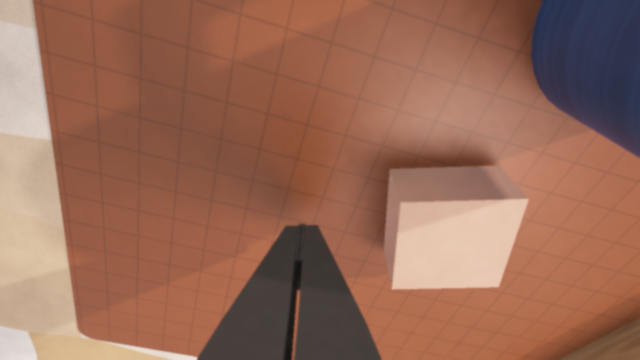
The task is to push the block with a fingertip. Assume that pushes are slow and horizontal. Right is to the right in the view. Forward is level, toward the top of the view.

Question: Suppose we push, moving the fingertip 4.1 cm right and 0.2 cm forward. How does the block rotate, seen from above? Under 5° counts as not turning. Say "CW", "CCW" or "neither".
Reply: neither

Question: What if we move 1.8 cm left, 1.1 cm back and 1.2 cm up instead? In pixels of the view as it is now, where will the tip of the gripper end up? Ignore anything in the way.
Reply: [254, 280]
